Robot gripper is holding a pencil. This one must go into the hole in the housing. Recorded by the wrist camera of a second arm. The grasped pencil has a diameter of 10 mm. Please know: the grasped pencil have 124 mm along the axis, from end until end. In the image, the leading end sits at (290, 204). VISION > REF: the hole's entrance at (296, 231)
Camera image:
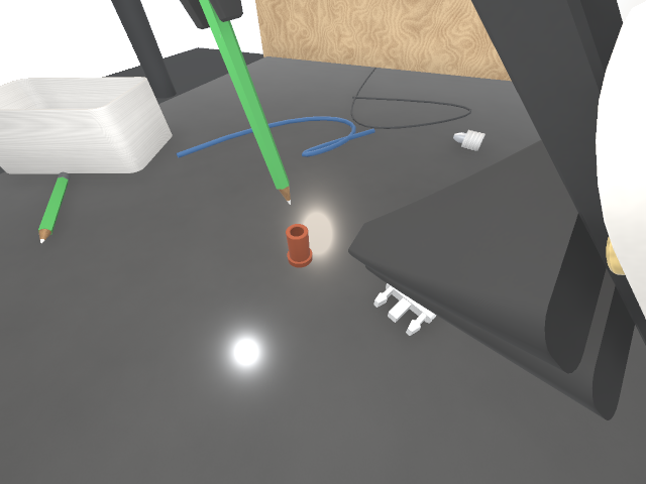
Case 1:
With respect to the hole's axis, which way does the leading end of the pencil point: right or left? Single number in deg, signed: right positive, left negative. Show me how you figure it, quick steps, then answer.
Leading end at (290, 204)
50 mm back along its center line: (263, 134)
If it were straight, that would be at (280, 135)
The difference has a component of 17.8 px left
At about 1.76 px/mm, that's 17.8 / 1.76 = 10.1 mm
Its tail end leans asin(10.1 / 50) = 12° that way, so its leading end points right
Answer: 12
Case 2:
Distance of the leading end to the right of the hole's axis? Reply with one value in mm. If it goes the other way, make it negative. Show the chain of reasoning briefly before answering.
Leading end at (290, 204), hole at (296, 231)
Gap along the axis ≈ 28.9 mm
Pushed straight in, it lands at (294, 232)
Its miss has a component of 3.1 px left
Scale that way ≈ 1.27 px/mm
Offset = 3.1 / 1.27 = 2.4 mm
Answer: -2.4
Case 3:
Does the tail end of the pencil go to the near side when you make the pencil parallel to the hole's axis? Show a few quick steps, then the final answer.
If it were straight, the pencil would be seen about 52° from end-on
It's seen about 59° from end-on
Its tail end leans 59 - 52 = 7° to the far side, so its leading end points to the near side
Answer: yes
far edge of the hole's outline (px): (296, 226)
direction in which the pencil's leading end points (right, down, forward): [0.23, 0.72, 0.66]
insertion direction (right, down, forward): [0.01, 0.68, 0.73]
